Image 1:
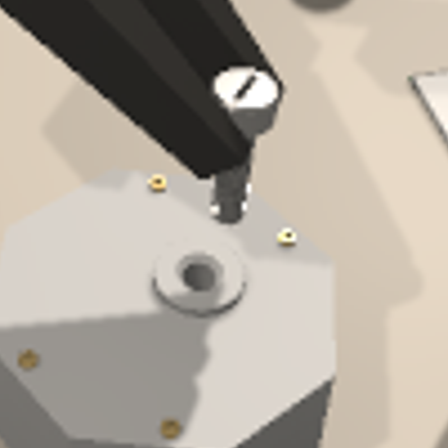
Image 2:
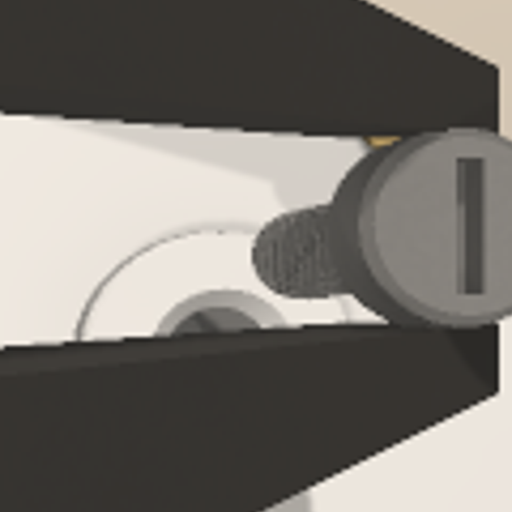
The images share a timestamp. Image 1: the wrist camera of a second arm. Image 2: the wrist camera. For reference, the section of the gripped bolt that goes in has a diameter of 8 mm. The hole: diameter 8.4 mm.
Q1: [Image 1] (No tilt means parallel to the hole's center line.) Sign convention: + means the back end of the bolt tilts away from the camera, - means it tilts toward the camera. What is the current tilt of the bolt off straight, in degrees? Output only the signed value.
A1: +3
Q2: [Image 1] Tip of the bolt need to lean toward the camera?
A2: No
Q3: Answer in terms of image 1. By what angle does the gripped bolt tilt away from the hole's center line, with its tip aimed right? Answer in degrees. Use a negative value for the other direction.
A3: -1
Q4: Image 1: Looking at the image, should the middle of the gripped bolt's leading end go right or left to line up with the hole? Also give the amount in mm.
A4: left, 5 mm
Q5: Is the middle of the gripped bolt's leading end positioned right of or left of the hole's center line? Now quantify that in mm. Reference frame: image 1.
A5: right, 5 mm
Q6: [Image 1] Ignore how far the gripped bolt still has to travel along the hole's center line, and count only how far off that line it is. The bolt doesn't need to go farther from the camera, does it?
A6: No, it doesn't.
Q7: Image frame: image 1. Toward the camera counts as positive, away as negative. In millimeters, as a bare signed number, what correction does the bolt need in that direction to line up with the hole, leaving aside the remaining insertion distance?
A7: 8
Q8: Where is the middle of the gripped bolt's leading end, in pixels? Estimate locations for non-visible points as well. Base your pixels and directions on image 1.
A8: (227, 214)
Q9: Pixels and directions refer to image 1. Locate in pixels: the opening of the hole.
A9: (199, 272)
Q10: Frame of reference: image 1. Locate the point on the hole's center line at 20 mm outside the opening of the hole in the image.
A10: (205, 215)
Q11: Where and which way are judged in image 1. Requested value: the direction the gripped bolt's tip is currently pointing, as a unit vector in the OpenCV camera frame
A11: [-0.06, 0.79, 0.61]
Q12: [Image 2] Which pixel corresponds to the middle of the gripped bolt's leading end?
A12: (299, 255)
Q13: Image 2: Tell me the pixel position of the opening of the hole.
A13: (223, 352)
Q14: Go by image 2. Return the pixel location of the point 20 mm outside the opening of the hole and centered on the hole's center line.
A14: (296, 361)
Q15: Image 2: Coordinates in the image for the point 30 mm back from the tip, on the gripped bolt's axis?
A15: (427, 233)
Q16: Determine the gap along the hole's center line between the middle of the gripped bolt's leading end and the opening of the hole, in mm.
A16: 13 mm
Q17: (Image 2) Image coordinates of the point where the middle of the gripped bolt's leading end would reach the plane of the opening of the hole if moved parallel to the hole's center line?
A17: (253, 255)
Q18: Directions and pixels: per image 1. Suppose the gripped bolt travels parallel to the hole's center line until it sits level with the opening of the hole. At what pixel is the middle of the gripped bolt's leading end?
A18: (223, 249)
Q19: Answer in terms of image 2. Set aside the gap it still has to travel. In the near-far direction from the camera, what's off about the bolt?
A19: It's too far from the camera.
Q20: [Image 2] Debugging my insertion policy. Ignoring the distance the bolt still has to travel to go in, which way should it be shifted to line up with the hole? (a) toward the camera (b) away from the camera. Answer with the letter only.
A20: a
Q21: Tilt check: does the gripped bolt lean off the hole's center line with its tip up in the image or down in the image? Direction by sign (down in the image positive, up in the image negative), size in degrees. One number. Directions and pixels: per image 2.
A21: 4
